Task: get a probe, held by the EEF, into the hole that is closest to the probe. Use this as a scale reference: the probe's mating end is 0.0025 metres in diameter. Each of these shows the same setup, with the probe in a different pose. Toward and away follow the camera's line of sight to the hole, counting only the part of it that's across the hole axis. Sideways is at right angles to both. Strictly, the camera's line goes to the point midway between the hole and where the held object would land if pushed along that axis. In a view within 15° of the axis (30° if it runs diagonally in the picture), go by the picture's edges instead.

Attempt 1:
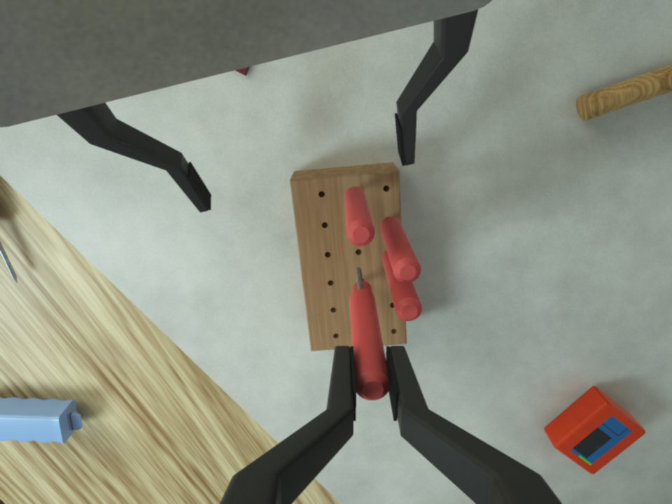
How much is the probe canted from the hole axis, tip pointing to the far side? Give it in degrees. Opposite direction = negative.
0.0
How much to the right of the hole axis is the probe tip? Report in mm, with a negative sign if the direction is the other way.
-1
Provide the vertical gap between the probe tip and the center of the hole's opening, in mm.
23 mm

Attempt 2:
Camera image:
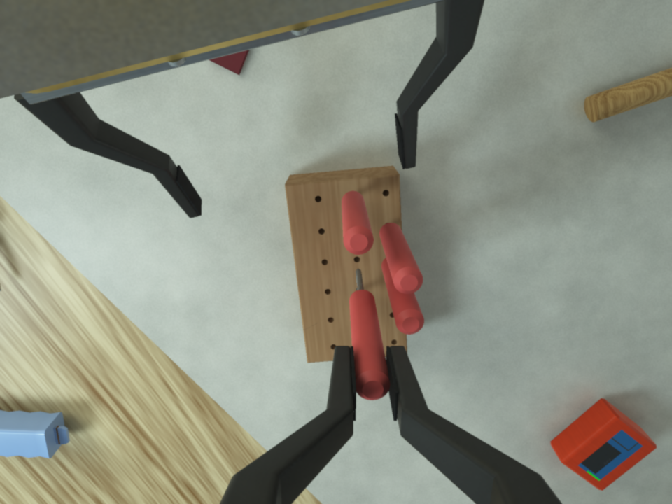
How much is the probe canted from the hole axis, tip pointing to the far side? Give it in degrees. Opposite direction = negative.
0.0
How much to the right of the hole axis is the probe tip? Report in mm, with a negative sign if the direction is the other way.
0
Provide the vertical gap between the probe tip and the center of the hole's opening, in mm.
12 mm

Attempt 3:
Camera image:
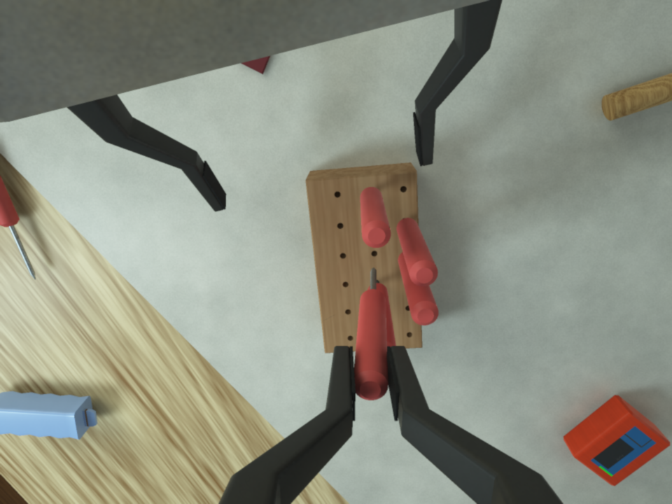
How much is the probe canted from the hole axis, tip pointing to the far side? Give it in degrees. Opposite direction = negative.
0.4
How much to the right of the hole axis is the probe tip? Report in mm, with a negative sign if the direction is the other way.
-1
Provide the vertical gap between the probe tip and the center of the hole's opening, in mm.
19 mm

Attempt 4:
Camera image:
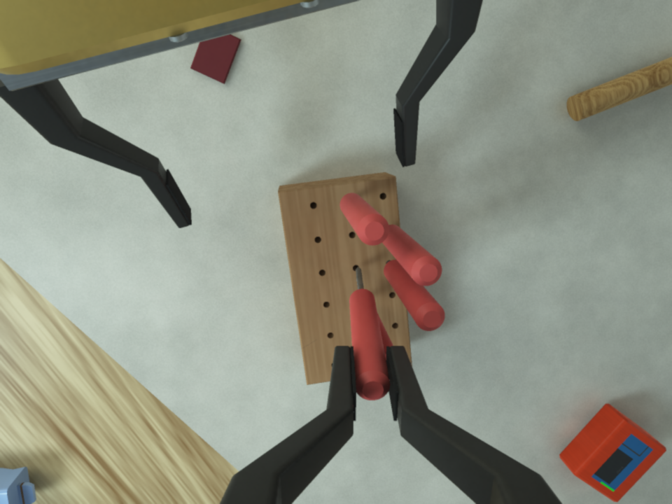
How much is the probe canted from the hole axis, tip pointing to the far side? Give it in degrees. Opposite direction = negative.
-3.2
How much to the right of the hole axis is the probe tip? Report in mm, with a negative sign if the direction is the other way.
1
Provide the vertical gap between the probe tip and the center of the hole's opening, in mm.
1 mm

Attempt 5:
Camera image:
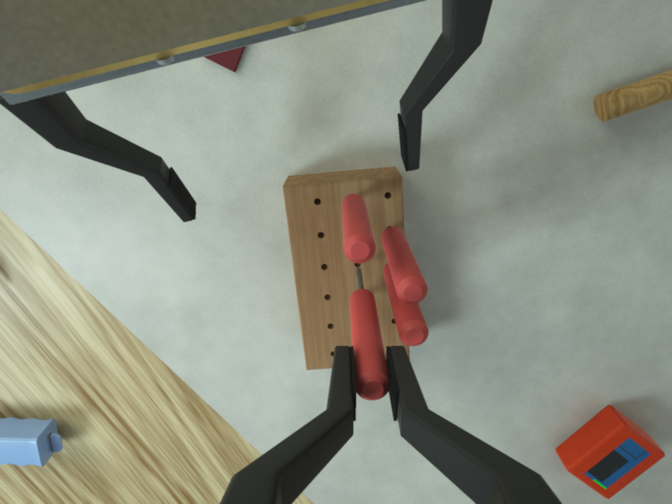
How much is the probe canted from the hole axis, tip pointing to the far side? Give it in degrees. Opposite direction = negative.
0.0
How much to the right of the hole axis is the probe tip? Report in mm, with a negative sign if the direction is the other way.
0
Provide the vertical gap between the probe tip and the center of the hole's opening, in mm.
4 mm

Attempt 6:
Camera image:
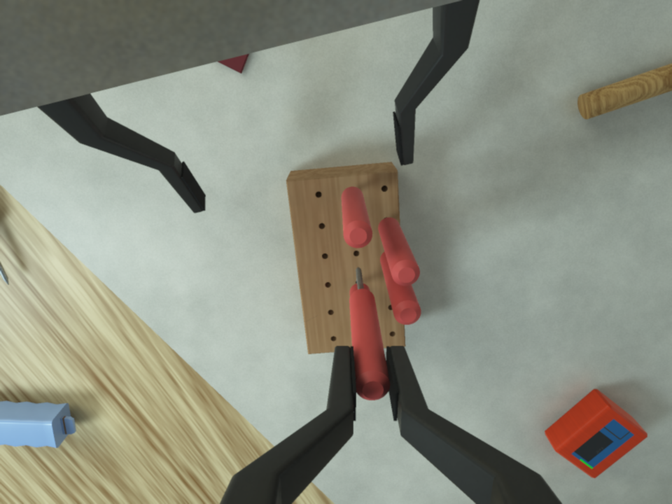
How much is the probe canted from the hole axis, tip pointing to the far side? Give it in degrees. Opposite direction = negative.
0.0
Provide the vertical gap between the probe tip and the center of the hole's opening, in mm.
18 mm

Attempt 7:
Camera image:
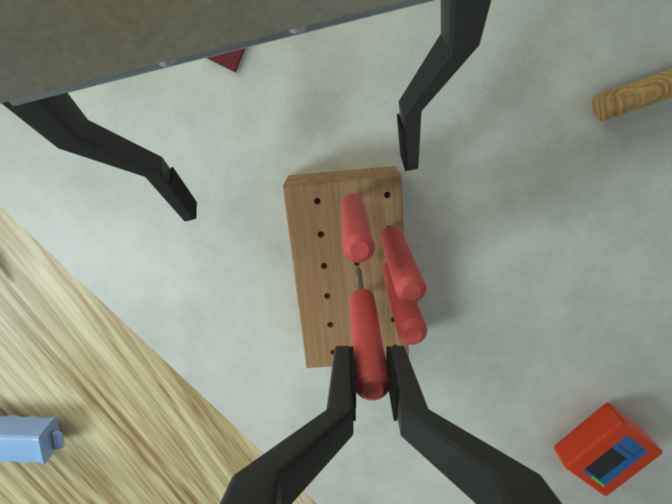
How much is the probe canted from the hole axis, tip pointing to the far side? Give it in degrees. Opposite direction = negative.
0.2
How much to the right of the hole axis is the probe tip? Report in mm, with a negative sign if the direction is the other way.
0
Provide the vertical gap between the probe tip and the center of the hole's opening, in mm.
5 mm

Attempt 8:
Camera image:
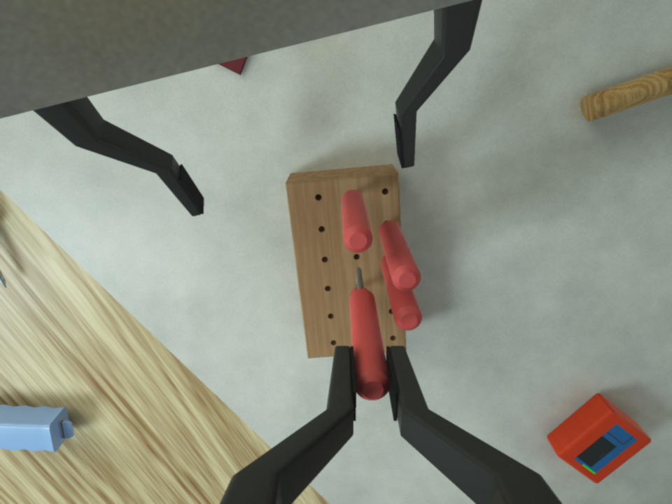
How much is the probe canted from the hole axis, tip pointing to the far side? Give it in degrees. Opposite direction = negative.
0.0
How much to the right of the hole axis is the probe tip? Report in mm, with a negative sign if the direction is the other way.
0
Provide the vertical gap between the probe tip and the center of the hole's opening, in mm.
15 mm
